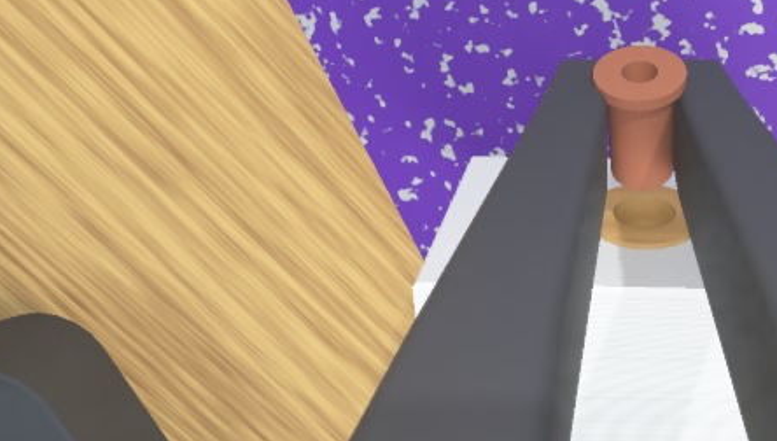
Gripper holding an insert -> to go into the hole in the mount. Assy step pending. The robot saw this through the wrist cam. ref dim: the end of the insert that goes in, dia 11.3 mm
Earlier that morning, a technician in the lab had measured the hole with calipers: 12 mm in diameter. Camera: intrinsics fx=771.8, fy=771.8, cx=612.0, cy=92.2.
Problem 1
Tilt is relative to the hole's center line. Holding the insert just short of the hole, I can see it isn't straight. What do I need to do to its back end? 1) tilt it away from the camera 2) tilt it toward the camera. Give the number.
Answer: 1
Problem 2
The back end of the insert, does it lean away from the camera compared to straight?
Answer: No
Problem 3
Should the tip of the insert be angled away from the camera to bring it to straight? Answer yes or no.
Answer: no
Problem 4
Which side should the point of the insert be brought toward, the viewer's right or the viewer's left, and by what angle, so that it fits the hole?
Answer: The viewer's left, 2°
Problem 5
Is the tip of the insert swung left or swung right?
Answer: It's swung right.
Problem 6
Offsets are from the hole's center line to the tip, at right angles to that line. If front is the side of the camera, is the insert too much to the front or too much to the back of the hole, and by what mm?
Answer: Too much to the front, 3.7 mm.
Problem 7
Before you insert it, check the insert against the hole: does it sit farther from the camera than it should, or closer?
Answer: Closer
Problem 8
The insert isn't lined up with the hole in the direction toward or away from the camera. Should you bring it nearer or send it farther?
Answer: Farther
